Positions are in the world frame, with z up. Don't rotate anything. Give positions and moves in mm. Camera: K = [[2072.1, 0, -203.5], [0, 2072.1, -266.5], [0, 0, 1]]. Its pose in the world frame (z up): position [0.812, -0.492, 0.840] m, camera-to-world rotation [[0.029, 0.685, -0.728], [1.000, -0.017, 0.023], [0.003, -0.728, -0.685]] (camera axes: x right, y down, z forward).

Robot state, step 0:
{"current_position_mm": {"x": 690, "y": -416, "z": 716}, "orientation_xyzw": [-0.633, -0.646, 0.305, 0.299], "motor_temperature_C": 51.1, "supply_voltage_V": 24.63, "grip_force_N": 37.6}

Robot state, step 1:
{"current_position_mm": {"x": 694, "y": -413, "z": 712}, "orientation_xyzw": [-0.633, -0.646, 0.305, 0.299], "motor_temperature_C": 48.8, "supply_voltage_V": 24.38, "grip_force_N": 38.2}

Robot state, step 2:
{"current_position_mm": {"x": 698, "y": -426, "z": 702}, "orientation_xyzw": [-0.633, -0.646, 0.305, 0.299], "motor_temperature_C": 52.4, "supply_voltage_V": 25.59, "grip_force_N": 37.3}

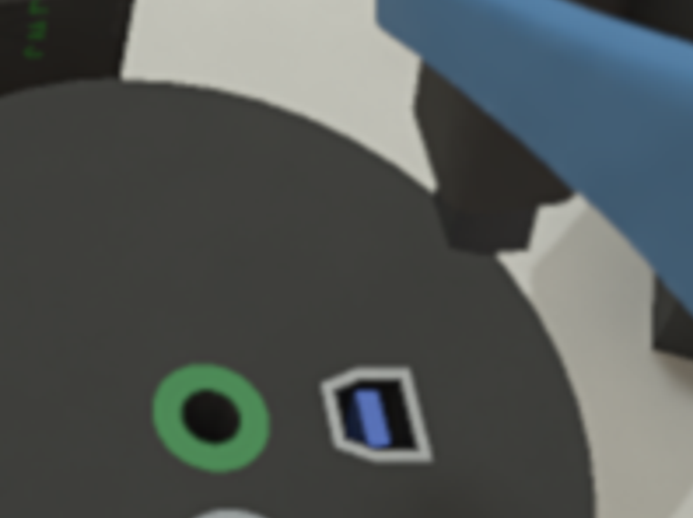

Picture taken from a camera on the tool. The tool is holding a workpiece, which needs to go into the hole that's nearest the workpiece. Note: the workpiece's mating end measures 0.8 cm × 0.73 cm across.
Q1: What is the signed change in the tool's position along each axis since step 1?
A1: {"x": 4, "y": -13, "z": -10}

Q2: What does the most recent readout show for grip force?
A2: 37.3 N

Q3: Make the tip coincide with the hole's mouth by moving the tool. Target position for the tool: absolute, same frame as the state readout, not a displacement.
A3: {"x": 697, "y": -429, "z": 664}
